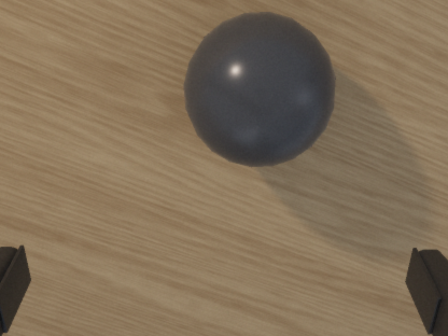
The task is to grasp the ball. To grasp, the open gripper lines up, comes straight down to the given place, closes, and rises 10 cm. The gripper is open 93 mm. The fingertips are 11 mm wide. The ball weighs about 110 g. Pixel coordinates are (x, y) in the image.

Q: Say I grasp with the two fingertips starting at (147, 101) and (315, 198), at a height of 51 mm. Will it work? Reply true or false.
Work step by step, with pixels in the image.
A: Way in: clear.
The fingers overlap it by 12 mm from their tips.
They meet a corner or a slope.
That's too steep for friction to hold.
Answer: false
